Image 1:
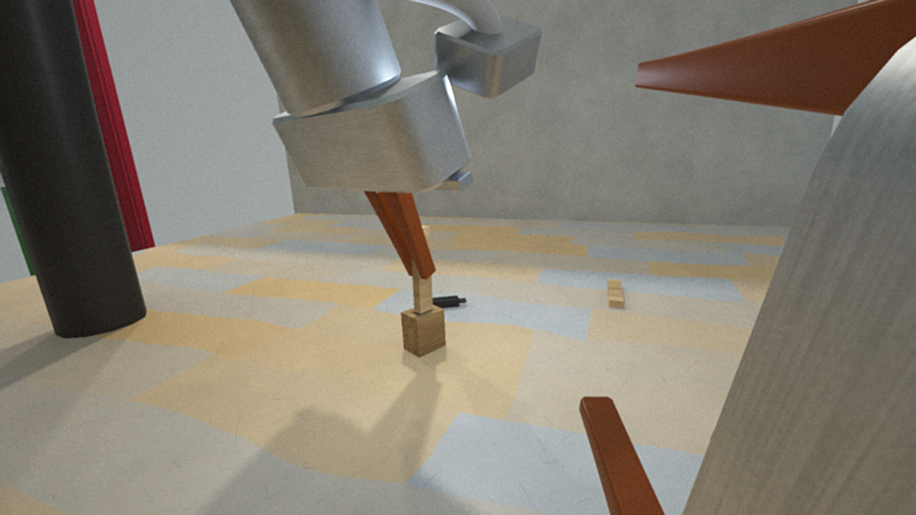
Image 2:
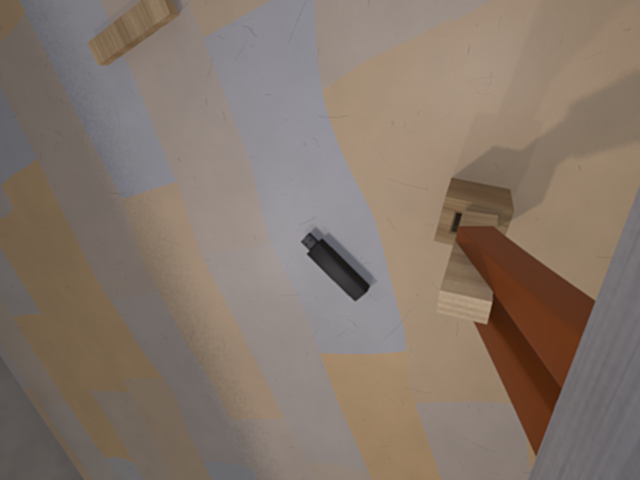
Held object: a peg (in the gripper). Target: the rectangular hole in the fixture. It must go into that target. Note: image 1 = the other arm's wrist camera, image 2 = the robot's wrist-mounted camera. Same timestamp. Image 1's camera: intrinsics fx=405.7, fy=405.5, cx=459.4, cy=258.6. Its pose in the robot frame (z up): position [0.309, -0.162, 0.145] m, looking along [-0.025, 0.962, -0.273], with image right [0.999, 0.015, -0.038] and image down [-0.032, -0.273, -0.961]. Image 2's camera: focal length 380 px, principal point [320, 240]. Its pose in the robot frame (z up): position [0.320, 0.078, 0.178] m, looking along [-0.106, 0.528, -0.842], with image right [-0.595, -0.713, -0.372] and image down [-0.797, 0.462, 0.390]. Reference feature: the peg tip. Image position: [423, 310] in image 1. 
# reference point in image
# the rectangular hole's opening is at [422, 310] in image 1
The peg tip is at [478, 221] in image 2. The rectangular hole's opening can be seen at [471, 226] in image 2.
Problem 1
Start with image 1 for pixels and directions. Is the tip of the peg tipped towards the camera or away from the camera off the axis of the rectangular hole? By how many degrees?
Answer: Towards, 2°

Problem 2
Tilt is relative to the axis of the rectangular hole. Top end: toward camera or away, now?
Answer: away

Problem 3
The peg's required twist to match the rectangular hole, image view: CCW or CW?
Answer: CW

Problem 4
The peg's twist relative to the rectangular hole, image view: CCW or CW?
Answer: CCW

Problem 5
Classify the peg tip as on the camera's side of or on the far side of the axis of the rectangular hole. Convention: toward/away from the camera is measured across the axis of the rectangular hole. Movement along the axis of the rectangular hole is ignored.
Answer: Camera's side

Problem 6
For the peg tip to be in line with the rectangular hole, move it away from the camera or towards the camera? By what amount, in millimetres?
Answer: Away, 3.9 mm

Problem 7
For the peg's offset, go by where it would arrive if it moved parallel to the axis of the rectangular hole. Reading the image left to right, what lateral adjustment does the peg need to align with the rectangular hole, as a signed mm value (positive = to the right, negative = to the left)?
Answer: -0.9 mm

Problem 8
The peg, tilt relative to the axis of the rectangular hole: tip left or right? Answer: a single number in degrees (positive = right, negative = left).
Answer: -1
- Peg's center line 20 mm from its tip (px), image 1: [422, 283]
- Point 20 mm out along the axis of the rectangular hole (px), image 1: [420, 284]
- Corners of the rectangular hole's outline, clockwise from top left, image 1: [411, 312], [426, 306], [433, 309], [418, 315]
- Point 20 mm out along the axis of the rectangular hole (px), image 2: [469, 247]
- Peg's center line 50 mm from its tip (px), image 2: [466, 286]
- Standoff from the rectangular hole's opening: 2.0 mm
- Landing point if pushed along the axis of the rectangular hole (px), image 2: [478, 219]
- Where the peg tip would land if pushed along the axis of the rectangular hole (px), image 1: [423, 312]

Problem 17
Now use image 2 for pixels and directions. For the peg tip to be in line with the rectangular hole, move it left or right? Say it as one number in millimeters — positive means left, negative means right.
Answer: +2.3

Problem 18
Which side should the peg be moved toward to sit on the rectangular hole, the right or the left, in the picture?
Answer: left
